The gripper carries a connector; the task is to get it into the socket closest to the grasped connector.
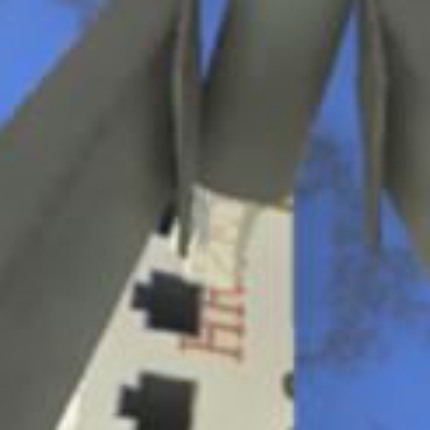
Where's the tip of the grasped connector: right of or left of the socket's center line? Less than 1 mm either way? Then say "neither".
right
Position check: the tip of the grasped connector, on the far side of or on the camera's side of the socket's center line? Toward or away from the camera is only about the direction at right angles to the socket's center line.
camera's side
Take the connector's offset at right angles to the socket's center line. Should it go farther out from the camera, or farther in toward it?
Farther out from the camera, 3 mm.
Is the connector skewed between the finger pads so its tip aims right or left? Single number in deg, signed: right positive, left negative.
-15
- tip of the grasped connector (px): (209, 261)
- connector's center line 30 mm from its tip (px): (269, 66)
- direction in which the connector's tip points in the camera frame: [-0.28, 0.88, 0.39]
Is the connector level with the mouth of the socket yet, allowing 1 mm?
no
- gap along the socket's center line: 11 mm
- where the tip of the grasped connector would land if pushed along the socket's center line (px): (191, 324)
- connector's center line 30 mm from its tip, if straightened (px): (266, 71)
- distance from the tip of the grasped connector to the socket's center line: 4 mm
